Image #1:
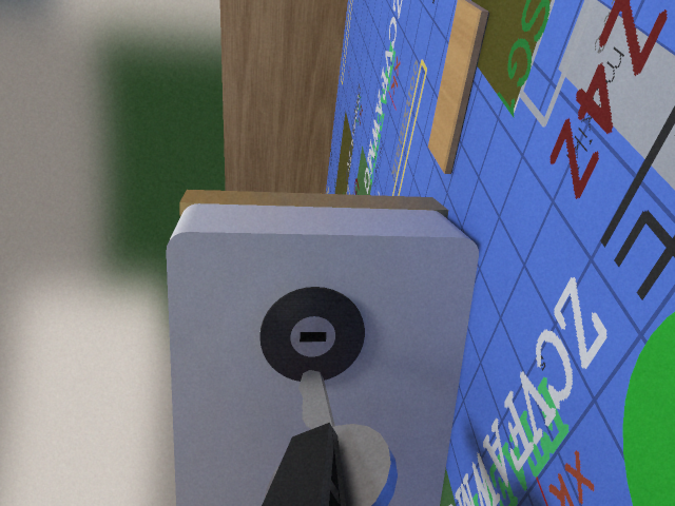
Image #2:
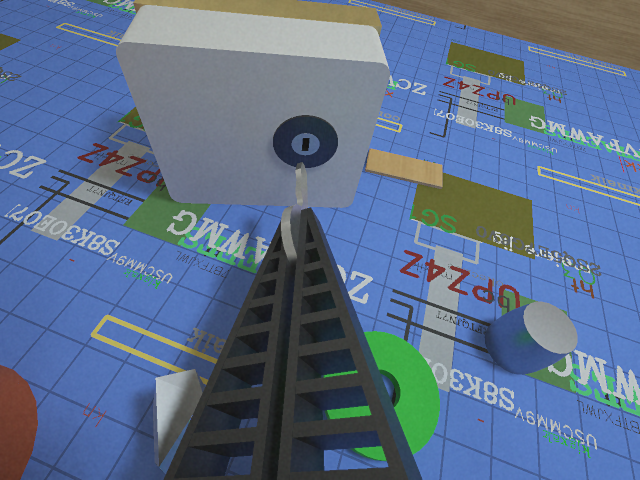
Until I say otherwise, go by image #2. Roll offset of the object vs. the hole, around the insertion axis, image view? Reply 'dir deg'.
ccw 29
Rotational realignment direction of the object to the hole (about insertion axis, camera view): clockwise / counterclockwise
clockwise
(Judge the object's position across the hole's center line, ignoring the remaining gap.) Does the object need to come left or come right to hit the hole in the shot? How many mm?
Right, 2.4 mm
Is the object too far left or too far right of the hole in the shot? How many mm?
Left, 2.4 mm
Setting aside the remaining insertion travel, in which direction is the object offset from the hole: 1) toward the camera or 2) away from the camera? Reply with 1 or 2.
1
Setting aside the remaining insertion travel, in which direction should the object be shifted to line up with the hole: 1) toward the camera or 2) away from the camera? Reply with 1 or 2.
2
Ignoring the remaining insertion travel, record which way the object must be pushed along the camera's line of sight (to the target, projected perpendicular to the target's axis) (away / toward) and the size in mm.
Away, 2.8 mm
